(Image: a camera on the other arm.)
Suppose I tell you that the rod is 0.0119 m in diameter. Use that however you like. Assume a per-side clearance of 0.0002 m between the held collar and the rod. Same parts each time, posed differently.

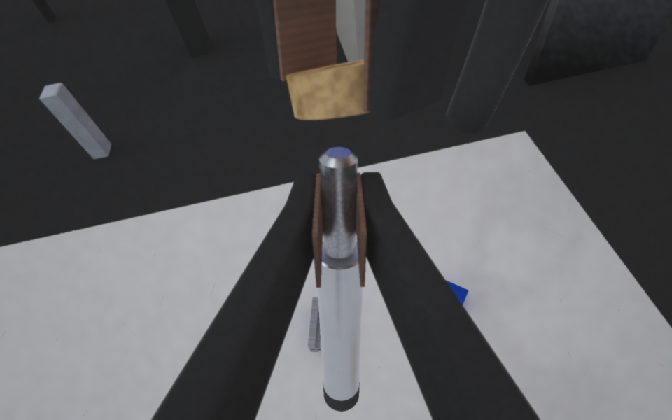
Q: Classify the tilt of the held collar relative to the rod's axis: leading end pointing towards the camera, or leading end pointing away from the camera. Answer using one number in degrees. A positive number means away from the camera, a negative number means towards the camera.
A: -12

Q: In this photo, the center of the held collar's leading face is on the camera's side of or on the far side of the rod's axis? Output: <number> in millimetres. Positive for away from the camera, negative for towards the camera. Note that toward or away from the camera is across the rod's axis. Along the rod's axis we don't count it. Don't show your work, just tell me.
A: 0.8
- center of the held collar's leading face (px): (351, 106)
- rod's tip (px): (338, 152)

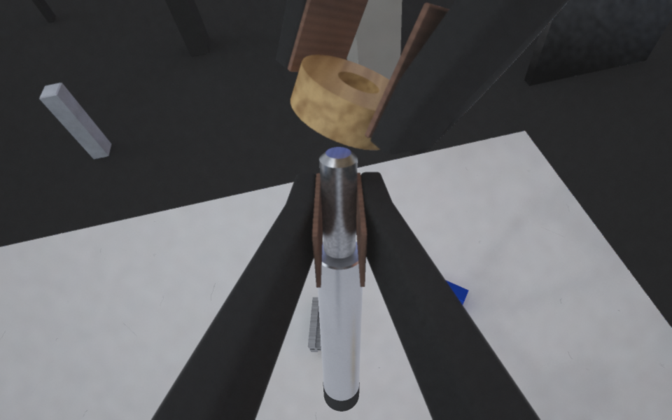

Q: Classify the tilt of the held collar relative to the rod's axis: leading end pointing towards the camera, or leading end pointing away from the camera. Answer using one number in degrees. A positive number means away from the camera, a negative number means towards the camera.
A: 3

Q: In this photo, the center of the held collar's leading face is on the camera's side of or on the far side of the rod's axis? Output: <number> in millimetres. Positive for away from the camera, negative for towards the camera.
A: 1.8
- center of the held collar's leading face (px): (344, 118)
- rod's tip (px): (338, 152)
